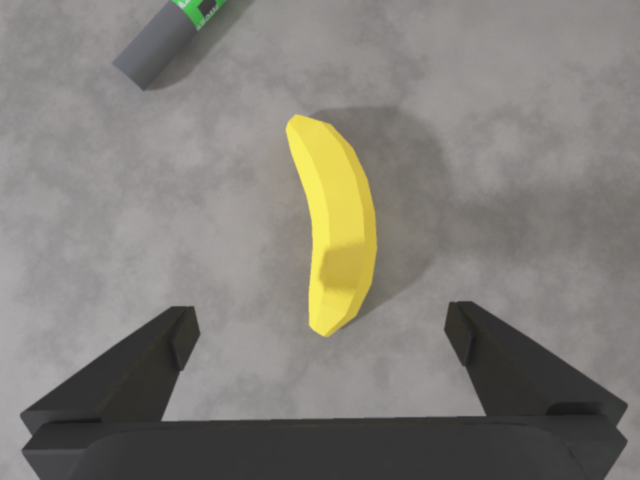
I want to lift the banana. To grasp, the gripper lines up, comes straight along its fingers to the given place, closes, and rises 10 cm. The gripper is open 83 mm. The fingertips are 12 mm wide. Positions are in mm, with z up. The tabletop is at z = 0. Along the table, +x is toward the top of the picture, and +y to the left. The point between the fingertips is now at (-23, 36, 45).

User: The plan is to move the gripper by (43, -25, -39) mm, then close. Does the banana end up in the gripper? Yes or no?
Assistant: Yes
